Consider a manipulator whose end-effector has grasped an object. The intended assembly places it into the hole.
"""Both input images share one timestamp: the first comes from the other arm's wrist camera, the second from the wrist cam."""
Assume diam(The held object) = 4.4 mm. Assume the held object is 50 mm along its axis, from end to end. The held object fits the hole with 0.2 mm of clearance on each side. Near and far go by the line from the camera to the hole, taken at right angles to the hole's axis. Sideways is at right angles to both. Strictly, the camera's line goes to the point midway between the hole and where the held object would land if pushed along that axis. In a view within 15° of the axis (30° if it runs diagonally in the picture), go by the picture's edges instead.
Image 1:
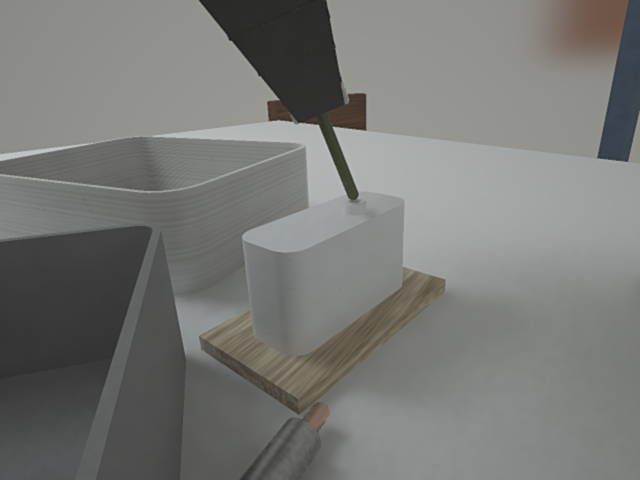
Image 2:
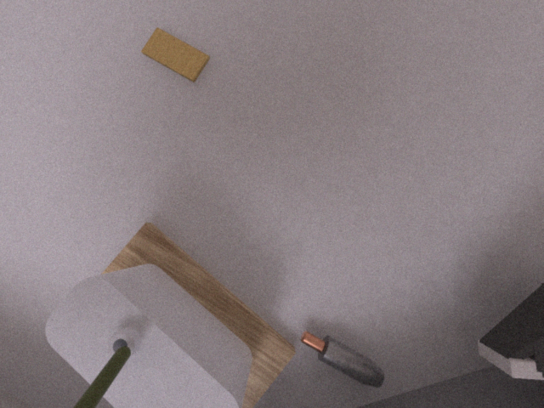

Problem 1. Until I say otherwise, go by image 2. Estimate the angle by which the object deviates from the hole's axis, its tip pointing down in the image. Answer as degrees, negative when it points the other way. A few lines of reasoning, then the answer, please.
Tip at (126, 348)
10 mm back along its center line: (106, 376)
If it were straight, that would be at (105, 364)
The difference has a component of 10.5 px down in the image
At about 3.7 px/mm, that's 10.5 / 3.7 = 2.8 mm
Its rear end leans asin(2.8 / 10) = 16° that way, so its tip points up in the image
Answer: -16
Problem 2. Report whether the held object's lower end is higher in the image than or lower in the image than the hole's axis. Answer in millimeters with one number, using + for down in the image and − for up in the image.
1.7
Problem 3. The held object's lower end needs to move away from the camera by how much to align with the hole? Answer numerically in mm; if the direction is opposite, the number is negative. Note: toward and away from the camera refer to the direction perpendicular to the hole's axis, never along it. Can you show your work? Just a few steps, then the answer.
Image 2: tip at (126, 348), hole at (120, 346)
Image 1: tip at (355, 199), hole at (354, 201)
Let g be the gap along the axis, d the offset away from image 2's camera, and s the offset downward in image 2
s ≈ 1.7 mm
In image 2 it looks -1.1 mm out along the axis: 0.58 g + 0.82 d - 0.01 s = -1.1
In image 1 it looks 0.6 mm out along the axis: 0.96 g + 0.23 d - 0.18 s = 0.6
Solving: g = 1.5 mm, d = -2.4 mm
Answer: 2.4
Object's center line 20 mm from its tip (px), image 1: (335, 150)
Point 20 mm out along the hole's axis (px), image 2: (71, 381)
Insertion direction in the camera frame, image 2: [0.03, 0.10, 0.99]
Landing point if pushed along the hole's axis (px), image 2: (129, 346)
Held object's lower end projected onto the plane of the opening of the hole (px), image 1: (355, 203)
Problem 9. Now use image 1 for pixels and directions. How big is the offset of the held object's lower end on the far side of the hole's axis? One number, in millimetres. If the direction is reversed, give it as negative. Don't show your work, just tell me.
-3.0
